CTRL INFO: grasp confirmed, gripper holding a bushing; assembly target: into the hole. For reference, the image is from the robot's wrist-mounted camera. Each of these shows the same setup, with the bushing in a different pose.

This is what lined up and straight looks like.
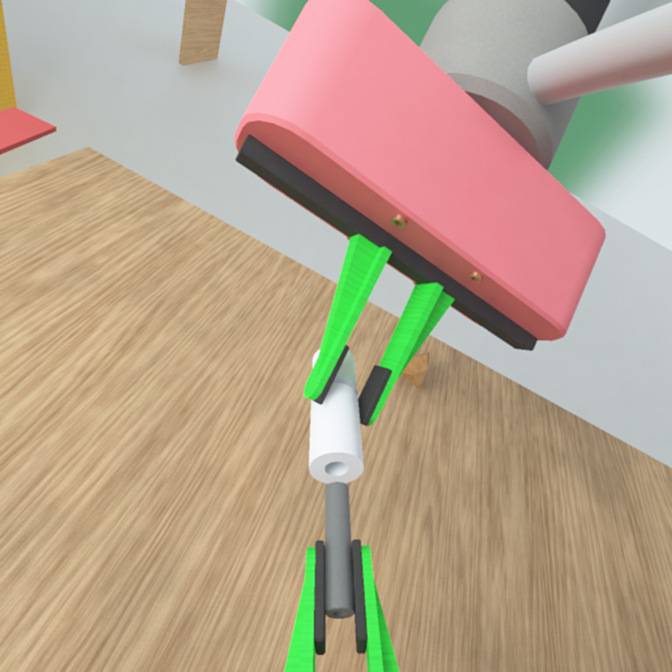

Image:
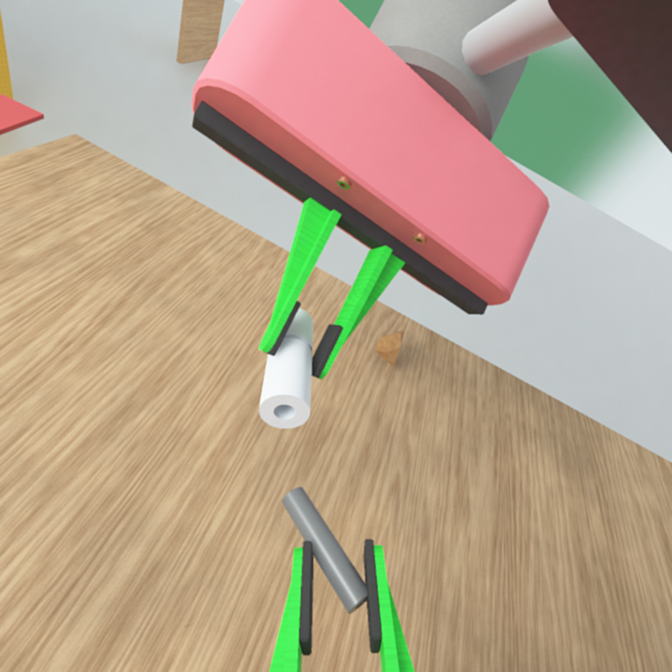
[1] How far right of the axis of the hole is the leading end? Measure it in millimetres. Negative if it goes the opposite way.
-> +4
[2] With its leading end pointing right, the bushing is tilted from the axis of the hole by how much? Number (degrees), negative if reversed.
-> -34
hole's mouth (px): (284, 412)

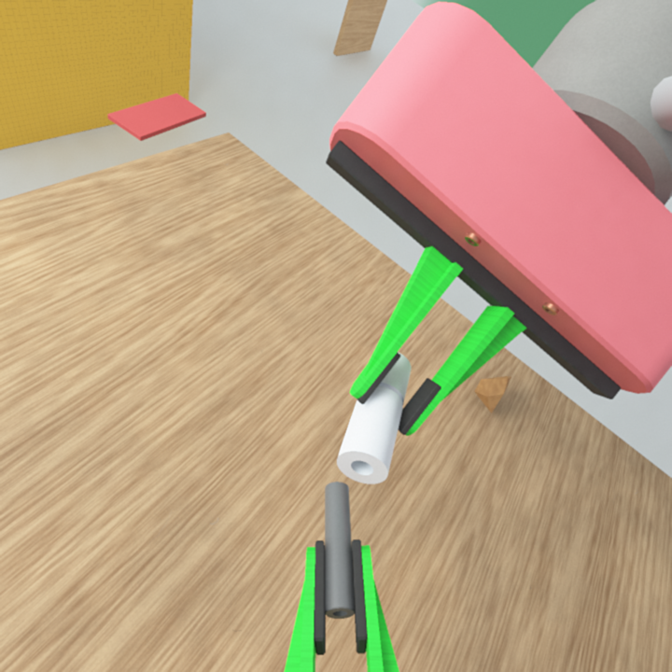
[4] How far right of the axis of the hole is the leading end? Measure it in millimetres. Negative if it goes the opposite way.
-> -5
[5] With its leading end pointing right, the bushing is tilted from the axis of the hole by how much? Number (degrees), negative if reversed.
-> -17
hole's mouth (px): (361, 467)

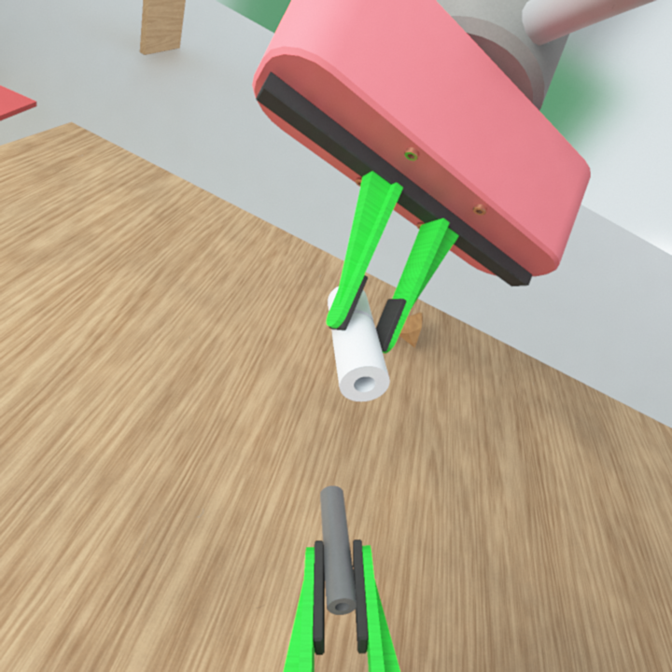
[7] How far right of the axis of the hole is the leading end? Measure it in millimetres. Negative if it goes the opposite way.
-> -15
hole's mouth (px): (364, 384)

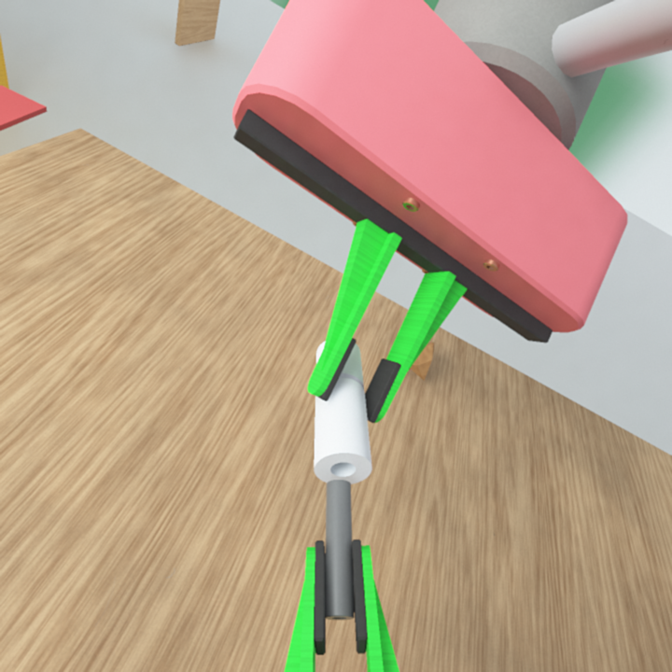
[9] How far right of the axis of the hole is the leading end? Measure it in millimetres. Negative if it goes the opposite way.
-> -1
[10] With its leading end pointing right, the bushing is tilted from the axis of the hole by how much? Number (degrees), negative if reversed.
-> +1
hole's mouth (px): (343, 469)

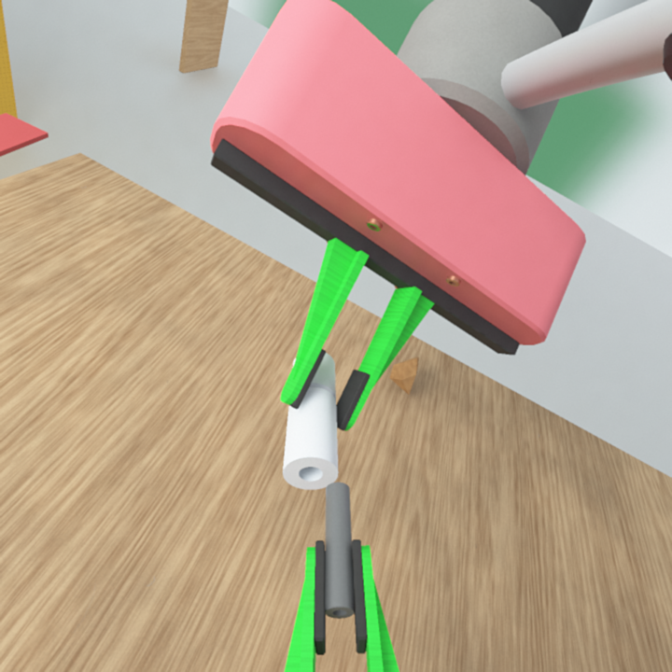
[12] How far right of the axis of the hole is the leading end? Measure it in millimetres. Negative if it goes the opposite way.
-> +8
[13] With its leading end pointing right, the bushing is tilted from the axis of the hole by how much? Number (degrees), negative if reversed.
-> +1
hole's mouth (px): (310, 474)

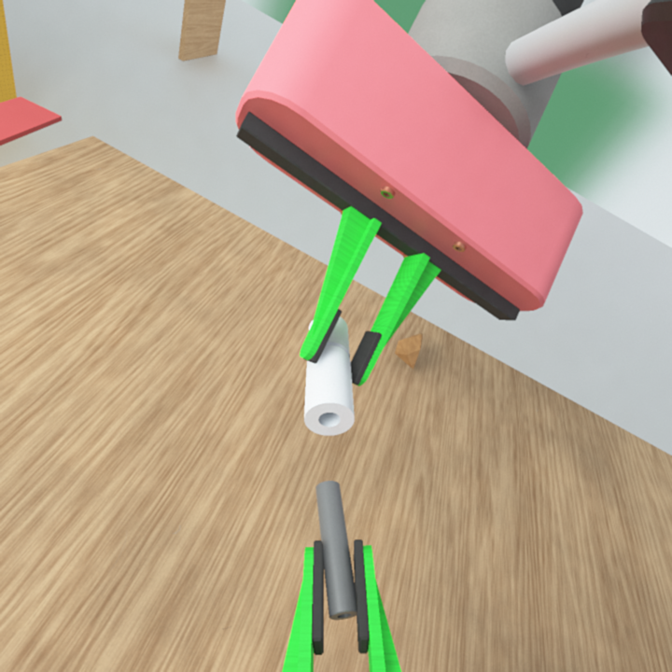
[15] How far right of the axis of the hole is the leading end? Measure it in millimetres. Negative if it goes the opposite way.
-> -1
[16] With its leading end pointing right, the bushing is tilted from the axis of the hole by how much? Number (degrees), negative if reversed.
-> -7
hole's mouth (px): (329, 419)

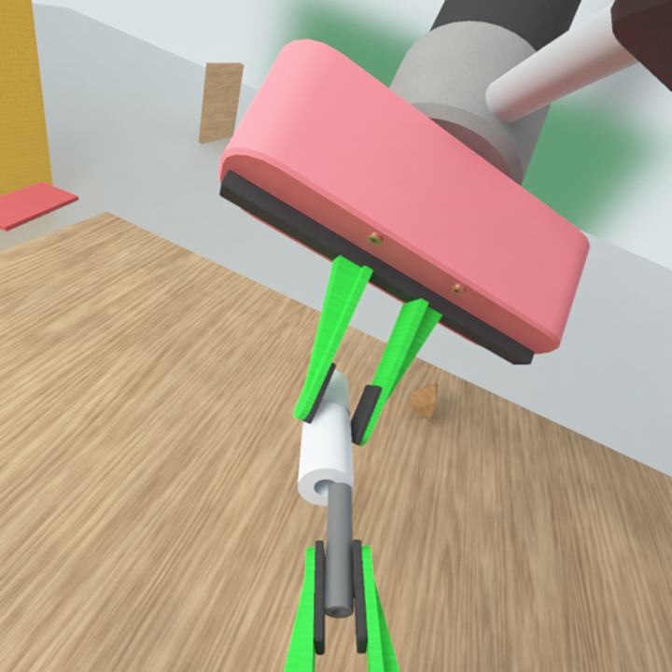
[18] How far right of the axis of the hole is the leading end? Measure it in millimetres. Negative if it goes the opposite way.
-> +4
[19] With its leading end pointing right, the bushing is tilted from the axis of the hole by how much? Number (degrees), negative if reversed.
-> +2
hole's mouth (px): (325, 487)
